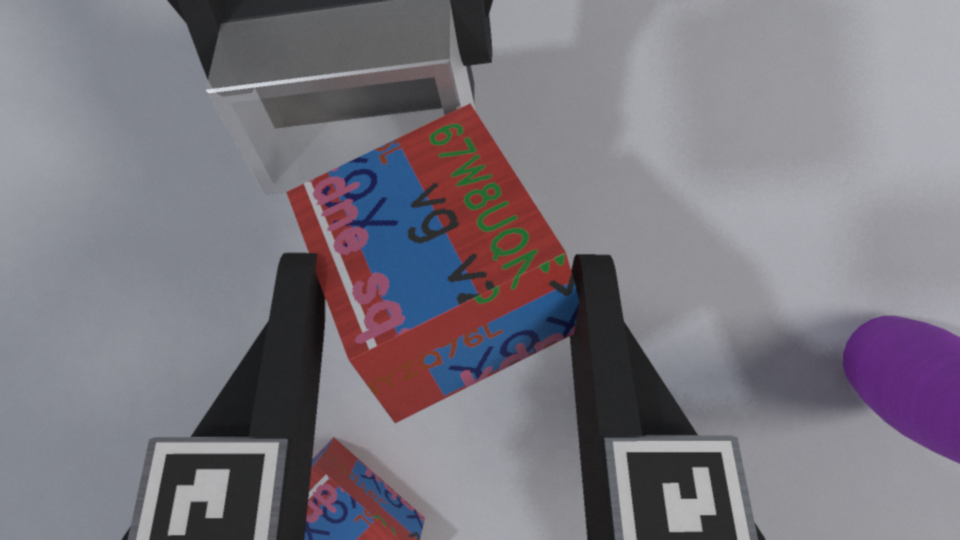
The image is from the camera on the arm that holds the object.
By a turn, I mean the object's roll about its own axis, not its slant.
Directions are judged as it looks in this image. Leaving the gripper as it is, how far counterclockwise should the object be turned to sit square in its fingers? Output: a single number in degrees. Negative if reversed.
-17

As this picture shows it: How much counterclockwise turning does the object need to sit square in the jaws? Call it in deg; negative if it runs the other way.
-17

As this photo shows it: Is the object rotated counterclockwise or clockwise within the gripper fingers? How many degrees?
17° counterclockwise

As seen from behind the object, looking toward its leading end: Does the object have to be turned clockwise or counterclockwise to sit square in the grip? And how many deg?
17° clockwise
